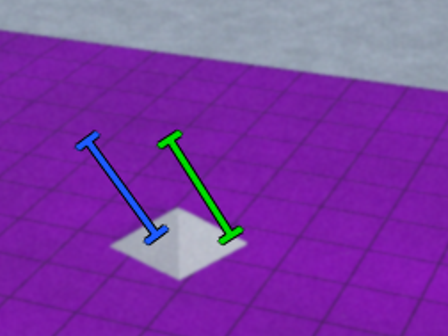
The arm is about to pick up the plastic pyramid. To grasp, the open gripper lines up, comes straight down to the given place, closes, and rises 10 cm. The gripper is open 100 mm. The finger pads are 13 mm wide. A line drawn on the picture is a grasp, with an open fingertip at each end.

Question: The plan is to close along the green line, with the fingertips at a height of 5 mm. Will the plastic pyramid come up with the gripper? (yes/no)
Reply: no
